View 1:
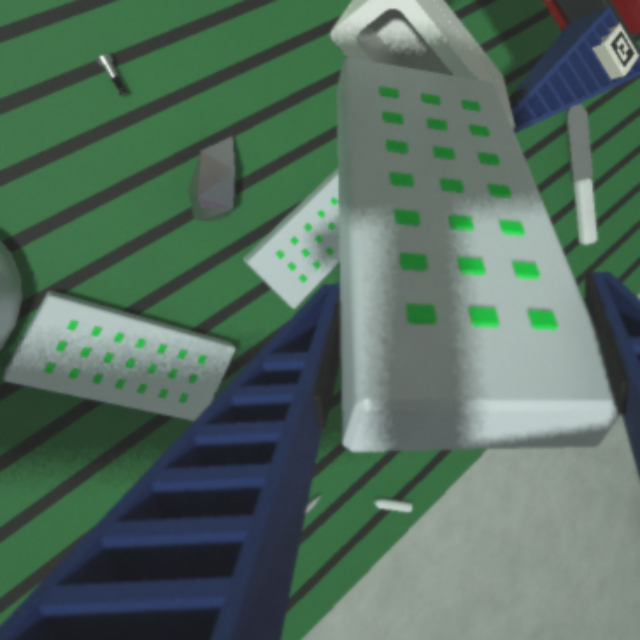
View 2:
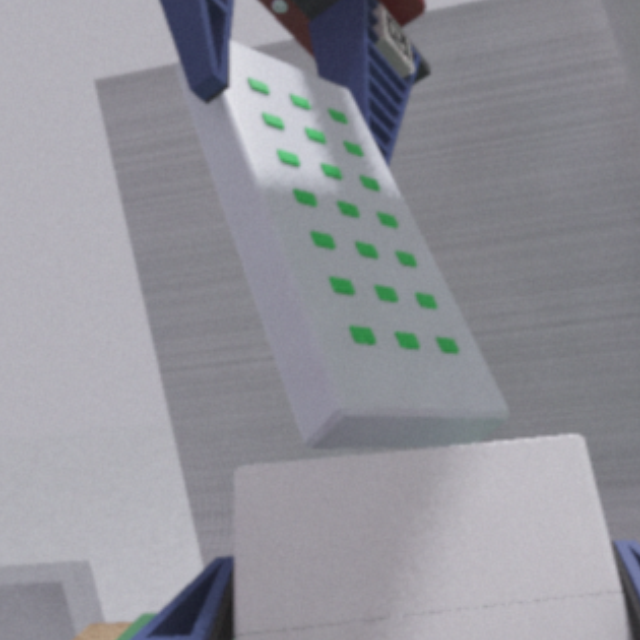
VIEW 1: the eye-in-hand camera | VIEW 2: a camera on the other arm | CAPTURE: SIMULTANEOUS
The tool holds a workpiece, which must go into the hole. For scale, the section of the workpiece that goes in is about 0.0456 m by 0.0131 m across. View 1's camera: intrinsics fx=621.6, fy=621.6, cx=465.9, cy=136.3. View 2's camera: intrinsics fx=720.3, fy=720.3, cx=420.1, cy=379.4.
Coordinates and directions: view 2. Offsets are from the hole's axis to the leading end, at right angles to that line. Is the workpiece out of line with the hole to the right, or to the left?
right
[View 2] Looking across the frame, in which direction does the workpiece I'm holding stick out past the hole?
To the right.
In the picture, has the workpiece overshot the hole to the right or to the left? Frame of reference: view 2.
It has overshot to the right.
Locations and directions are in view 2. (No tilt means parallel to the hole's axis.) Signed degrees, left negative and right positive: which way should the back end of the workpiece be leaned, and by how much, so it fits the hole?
+15°
